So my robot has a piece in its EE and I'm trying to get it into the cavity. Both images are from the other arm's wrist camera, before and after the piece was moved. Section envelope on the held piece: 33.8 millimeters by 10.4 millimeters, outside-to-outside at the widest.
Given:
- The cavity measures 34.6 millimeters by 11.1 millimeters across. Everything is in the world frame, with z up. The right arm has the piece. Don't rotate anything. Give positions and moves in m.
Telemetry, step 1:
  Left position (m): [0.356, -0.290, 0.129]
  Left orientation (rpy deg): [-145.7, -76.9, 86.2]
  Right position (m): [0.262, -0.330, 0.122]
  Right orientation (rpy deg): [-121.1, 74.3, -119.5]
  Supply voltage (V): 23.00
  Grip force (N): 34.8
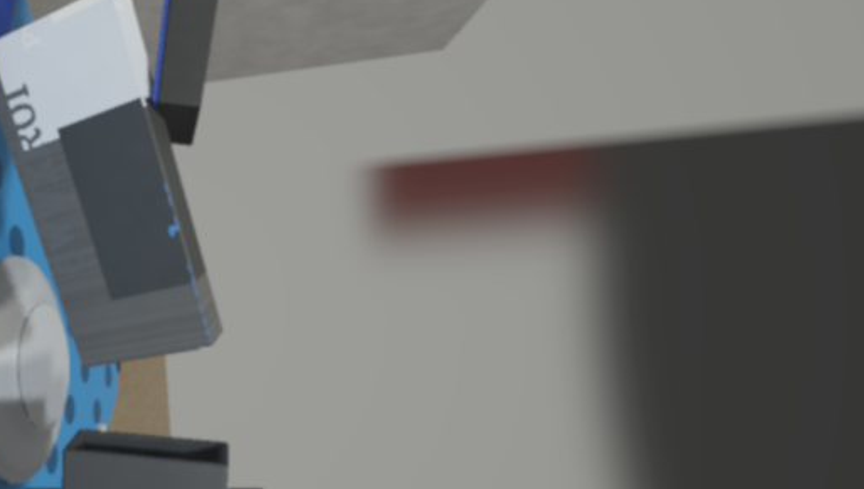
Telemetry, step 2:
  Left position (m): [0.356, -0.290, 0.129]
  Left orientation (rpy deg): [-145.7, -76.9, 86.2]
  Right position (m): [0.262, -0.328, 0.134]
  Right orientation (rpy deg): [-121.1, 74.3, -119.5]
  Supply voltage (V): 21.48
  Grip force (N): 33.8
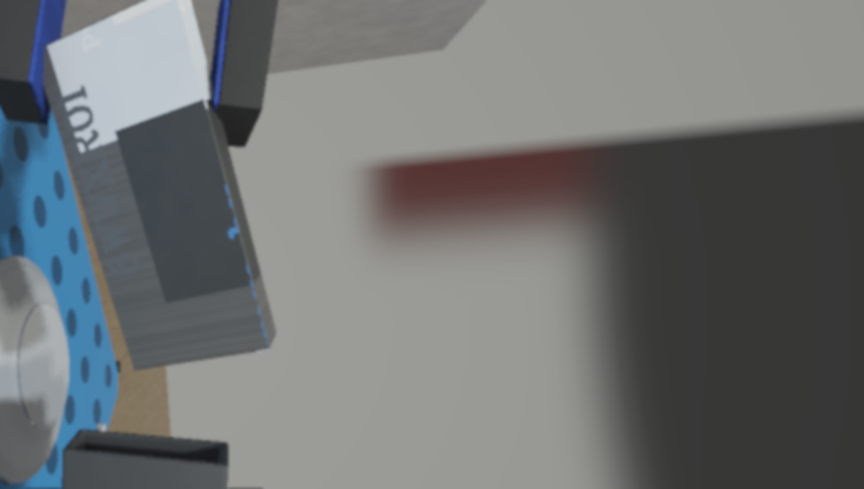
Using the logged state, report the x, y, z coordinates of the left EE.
[0.356, -0.290, 0.129]
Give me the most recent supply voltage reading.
21.48 V
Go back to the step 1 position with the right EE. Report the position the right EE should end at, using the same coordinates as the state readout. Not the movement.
[0.262, -0.330, 0.122]
